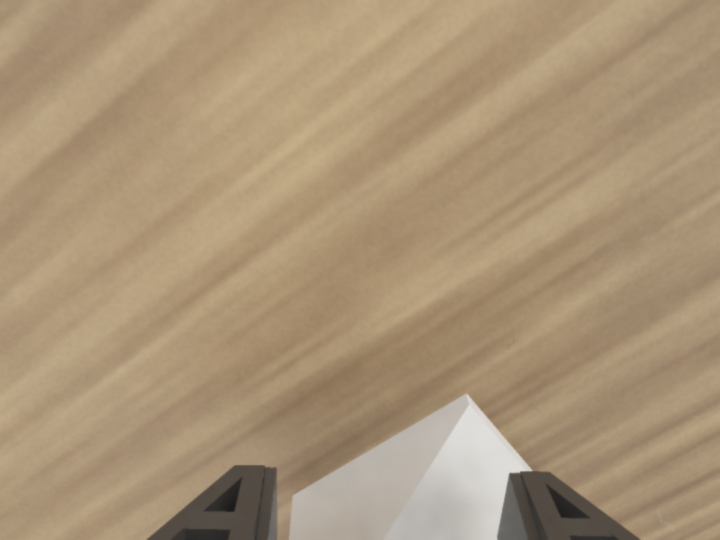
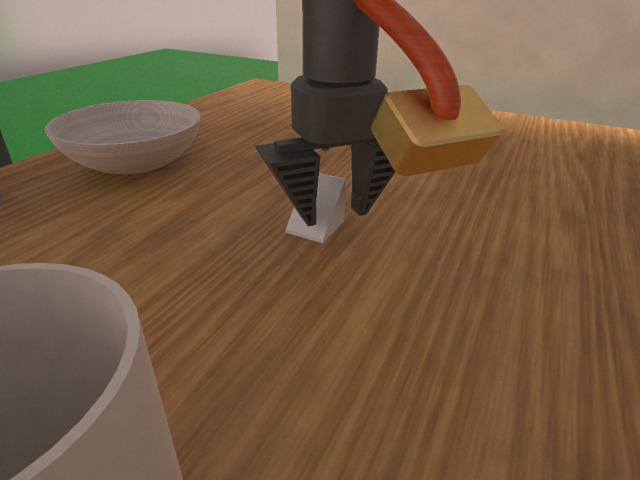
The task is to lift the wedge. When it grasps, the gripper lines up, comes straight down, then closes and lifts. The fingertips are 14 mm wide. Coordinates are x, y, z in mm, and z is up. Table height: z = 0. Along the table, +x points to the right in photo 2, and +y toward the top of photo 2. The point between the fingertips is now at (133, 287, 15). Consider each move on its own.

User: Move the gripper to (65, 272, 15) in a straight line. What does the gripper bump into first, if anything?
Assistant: The wedge

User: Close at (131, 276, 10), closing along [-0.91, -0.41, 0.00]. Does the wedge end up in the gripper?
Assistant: No
